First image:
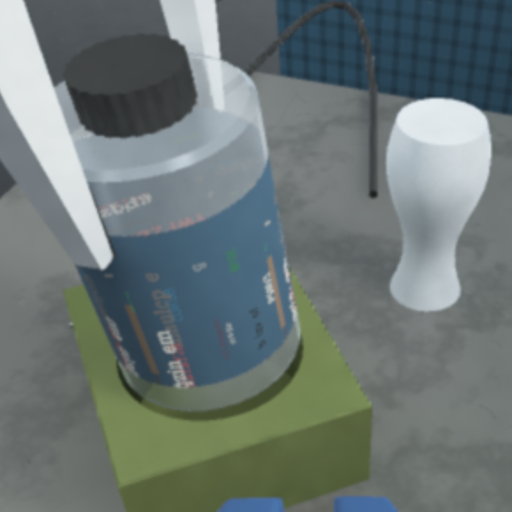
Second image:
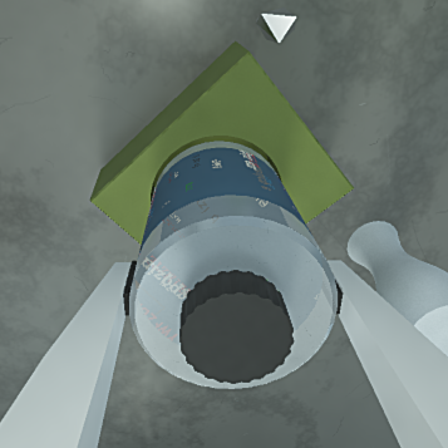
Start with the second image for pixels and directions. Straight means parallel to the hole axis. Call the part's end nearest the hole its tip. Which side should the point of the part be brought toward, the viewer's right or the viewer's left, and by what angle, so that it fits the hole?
The viewer's left, 2°

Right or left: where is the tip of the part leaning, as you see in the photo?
right

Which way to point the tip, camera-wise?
Toward the camera.
